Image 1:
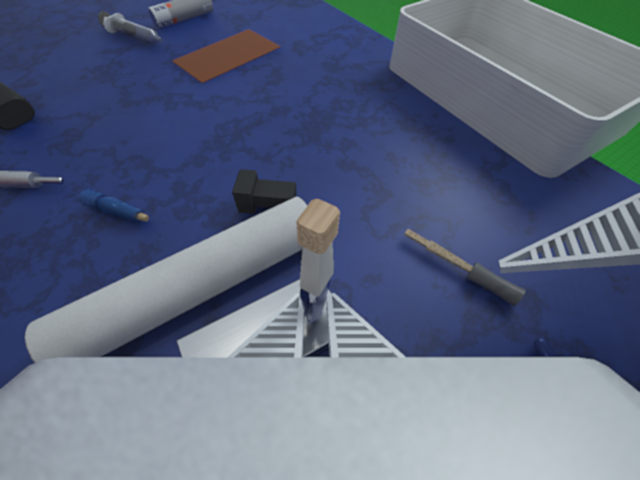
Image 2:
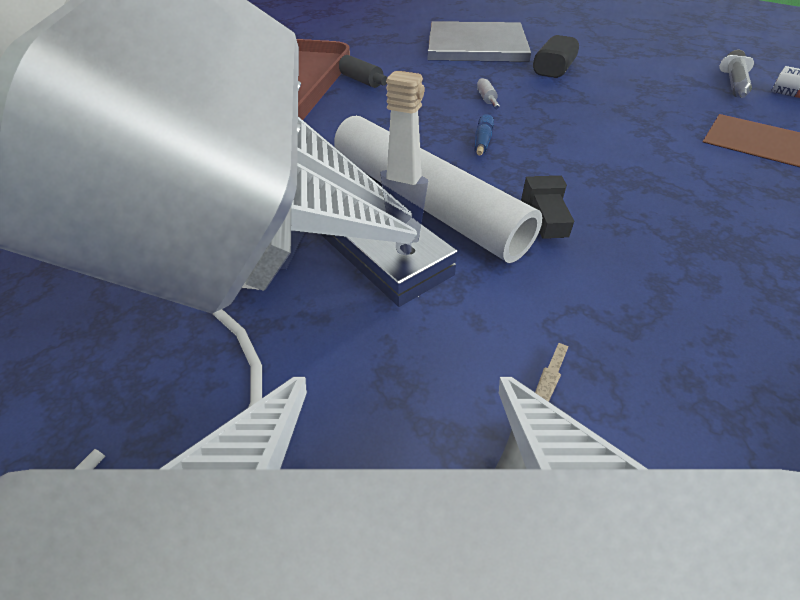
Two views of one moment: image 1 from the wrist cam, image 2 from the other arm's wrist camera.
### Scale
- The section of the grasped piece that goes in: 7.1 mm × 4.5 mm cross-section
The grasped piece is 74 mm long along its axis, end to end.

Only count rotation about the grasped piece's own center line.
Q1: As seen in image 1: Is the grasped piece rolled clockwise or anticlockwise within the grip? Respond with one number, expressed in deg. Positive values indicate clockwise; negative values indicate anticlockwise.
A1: +31

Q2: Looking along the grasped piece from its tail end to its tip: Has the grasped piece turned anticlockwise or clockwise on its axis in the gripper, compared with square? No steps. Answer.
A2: clockwise

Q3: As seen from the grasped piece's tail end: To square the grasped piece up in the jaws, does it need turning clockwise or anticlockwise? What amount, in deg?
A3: anticlockwise, 31 deg
